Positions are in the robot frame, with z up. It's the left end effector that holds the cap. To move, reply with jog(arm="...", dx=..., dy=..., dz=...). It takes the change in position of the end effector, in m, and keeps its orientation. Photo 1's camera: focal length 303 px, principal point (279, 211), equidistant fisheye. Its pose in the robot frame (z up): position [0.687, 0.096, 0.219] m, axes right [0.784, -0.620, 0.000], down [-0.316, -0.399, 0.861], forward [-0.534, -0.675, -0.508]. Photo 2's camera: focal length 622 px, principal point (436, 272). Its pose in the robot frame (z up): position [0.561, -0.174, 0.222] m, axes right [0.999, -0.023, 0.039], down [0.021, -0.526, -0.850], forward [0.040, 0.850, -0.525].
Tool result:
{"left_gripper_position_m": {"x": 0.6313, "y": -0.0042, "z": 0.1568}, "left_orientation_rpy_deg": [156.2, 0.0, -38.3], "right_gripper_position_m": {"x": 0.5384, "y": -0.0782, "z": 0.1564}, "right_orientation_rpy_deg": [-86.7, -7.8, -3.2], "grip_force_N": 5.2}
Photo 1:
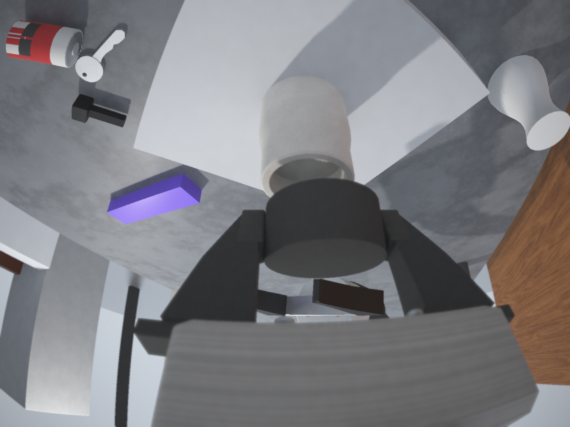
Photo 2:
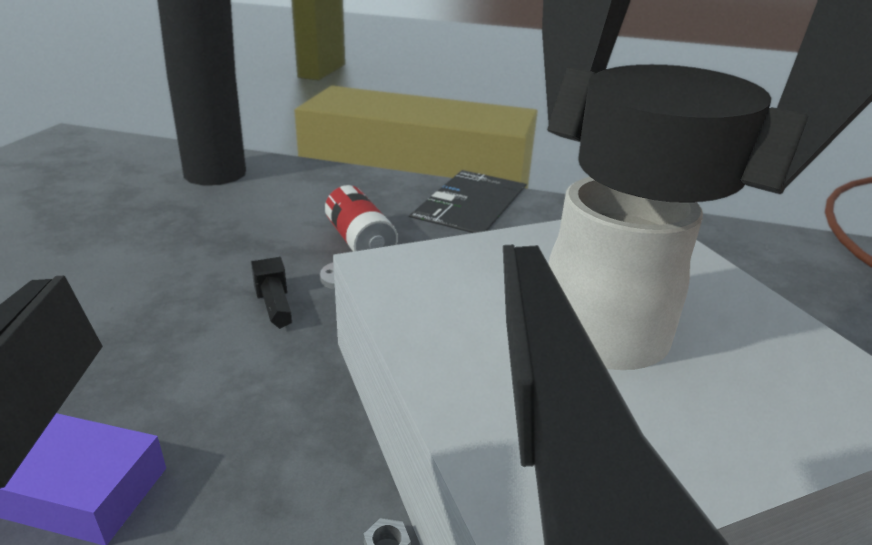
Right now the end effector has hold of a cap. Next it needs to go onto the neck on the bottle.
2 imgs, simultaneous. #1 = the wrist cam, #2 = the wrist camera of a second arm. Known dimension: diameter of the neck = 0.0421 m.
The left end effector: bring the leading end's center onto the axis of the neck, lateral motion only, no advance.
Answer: jog(arm="left", dx=-0.0041, dy=0.0040, dz=0.0000)
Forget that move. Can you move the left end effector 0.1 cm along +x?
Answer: jog(arm="left", dx=0.0010, dy=0.0000, dz=0.0000)
